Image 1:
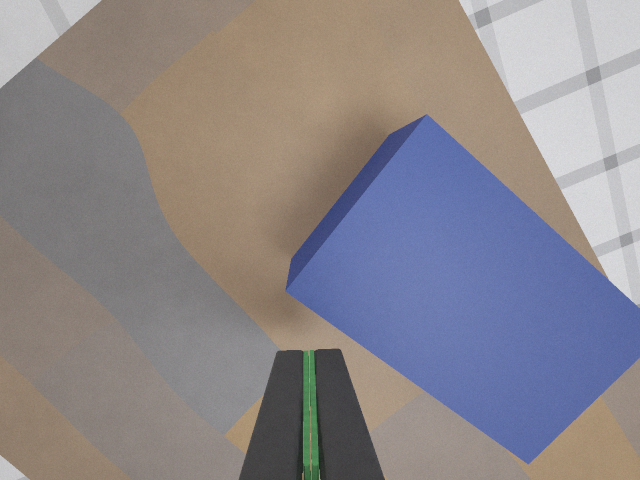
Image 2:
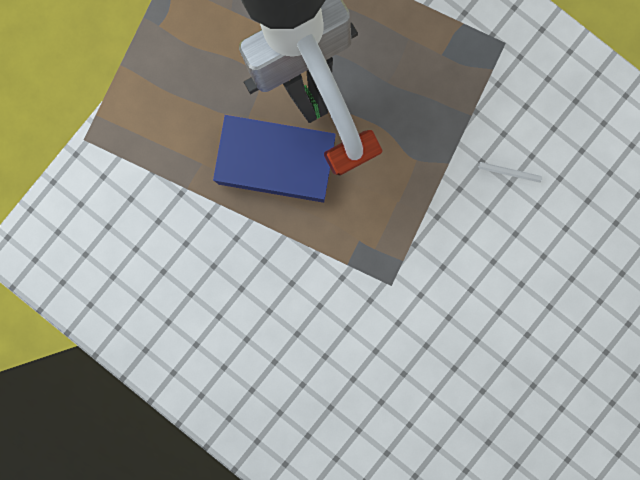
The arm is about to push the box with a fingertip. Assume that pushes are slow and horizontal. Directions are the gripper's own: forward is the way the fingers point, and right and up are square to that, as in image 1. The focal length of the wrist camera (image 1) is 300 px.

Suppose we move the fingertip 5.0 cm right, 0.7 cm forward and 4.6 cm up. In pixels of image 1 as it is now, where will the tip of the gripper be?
[462, 240]

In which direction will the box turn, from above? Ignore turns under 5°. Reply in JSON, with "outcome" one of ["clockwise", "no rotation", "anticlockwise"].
{"outcome": "clockwise"}
